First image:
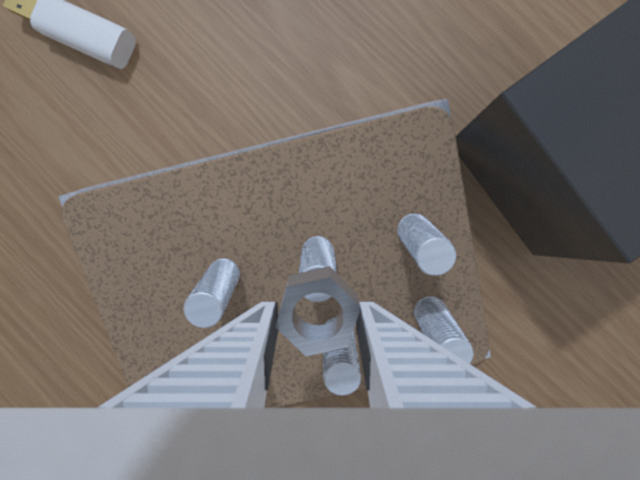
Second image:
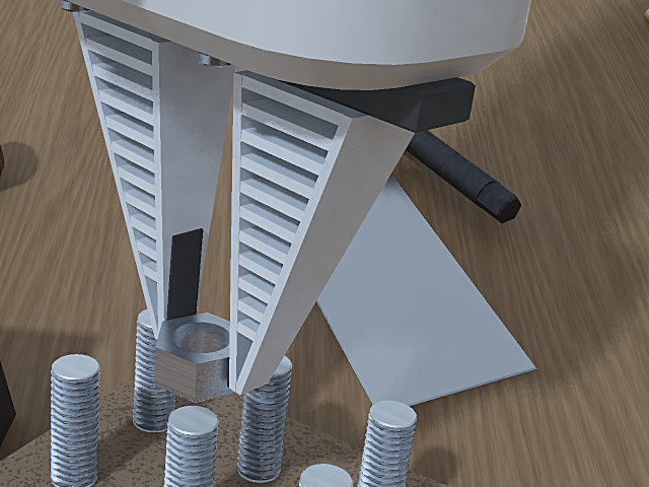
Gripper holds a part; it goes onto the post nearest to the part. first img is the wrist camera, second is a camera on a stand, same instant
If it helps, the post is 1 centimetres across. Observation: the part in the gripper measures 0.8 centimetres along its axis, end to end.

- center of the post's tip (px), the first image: (317, 284)
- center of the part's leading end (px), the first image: (317, 302)
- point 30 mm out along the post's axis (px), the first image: (317, 342)
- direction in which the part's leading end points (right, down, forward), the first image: [0.00, -0.22, 0.98]
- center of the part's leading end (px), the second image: (200, 375)
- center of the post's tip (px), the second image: (193, 419)
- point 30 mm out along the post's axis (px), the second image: (203, 280)
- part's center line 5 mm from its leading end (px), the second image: (201, 353)
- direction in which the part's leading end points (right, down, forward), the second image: [-0.09, 0.90, 0.43]
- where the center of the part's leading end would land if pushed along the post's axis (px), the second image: (197, 417)
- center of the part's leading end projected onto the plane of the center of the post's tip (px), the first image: (317, 287)
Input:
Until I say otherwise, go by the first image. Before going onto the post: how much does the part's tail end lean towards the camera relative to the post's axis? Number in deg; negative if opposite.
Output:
2
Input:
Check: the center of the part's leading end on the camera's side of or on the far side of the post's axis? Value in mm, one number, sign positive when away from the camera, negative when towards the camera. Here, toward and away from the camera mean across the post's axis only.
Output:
1
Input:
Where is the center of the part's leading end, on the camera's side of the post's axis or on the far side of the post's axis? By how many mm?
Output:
1 mm to the far side
